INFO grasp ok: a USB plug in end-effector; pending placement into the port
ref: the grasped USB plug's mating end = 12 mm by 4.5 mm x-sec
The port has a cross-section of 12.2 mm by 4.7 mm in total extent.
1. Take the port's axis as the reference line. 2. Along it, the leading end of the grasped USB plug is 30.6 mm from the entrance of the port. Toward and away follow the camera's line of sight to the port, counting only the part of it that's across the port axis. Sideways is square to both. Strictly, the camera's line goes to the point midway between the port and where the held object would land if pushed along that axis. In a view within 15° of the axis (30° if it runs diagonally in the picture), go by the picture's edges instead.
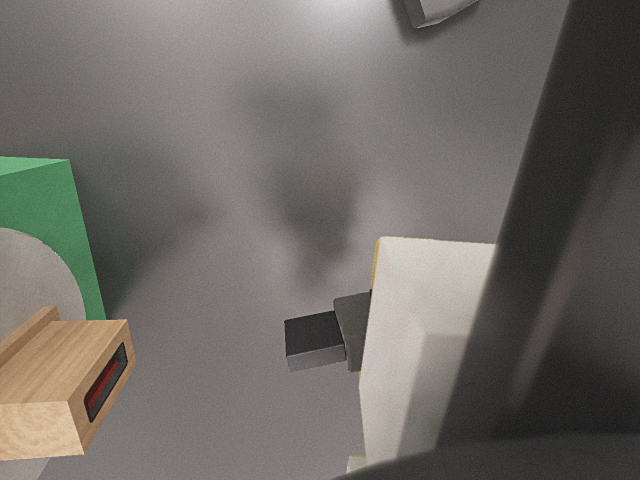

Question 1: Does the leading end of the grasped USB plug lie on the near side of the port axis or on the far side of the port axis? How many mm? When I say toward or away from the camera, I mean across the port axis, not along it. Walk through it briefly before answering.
Tip at [286, 344], port at [108, 378]
Gap along the axis ≈ 30.6 mm
Pushed straight in, it lands at [135, 350]
Its miss has a component of 22.2 px to the far side
Scale that way ≈ 2.45 px/mm
Offset = 22.2 / 2.45 = 9.1 mm
Final answer: far side, 9.1 mm
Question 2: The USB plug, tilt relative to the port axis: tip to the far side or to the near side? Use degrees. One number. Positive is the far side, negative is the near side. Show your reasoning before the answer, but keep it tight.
Tip at [286, 344]
10 mm back along its center line: [331, 335]
If it were straight, that would be at [331, 343]
The difference has a component of 0.9 px to the near side
At about 0.75 px/mm, that's 0.9 / 0.75 = 1.2 mm
Its tail end leans asin(1.2 / 10) = 7° that way, so its tip points to the far side
Final answer: 7
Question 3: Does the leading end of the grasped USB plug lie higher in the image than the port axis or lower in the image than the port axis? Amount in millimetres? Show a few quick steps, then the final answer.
Tip at [286, 344], port at [108, 378]
Gap along the axis ≈ 30.6 mm
Pushed straight in, it lands at [135, 350]
Its miss has a component of 28.2 px toward the top of the picture
Scale that way ≈ 5.8 px/mm
Offset = 28.2 / 5.8 = 4.9 mm
Final answer: higher, 4.9 mm
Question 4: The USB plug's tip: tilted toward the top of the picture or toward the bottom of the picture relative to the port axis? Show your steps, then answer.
Tip at [286, 344]
10 mm back along its center line: [331, 335]
If it were straight, that would be at [331, 343]
The difference has a component of 7.5 px toward the top of the picture
At about 4.73 px/mm, that's 7.5 / 4.73 = 1.6 mm
Its tail end leans asin(1.6 / 10) = 9° that way, so its tip points toward the bottom of the picture
Final answer: down
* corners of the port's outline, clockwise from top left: [122, 343], [126, 363], [91, 420], [84, 398]
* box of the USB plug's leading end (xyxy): [283, 319, 289, 373]
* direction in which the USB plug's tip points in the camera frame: [-0.98, 0.18, -0.09]
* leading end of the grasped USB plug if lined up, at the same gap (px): [287, 370]
